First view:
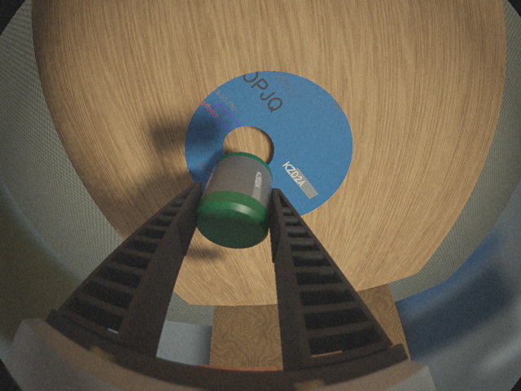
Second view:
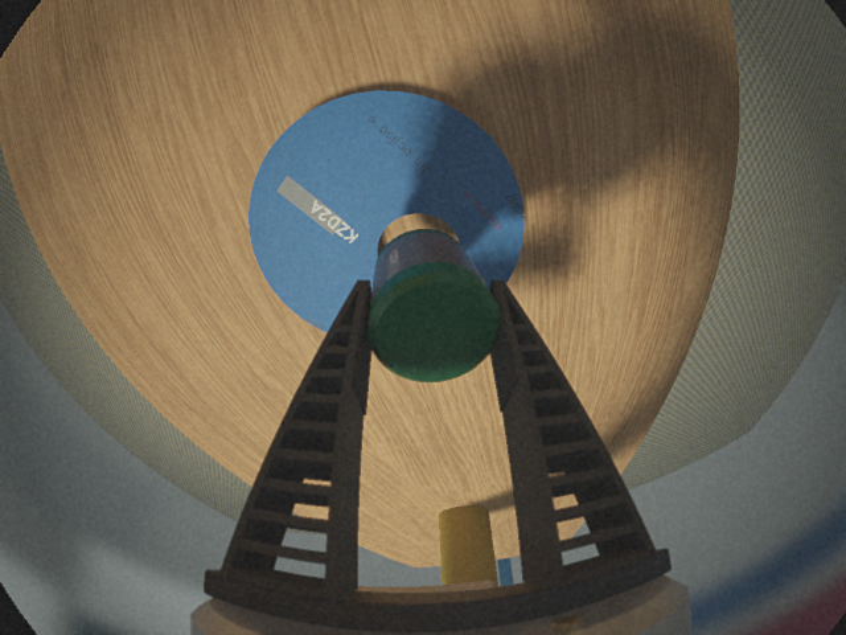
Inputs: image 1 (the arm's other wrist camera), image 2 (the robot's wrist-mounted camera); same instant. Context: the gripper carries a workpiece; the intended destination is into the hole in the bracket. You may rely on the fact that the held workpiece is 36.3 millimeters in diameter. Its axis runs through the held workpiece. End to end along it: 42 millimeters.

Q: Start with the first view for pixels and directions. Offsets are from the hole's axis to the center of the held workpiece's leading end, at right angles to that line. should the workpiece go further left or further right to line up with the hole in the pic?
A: further right
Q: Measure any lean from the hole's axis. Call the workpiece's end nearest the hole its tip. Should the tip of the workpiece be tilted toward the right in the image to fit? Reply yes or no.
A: no
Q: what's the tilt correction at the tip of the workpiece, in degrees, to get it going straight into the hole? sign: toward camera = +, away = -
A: -6°
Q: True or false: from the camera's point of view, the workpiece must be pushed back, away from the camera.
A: False
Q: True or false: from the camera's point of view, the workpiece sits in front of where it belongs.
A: False
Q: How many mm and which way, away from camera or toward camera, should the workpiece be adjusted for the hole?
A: 4.2 mm toward the camera.
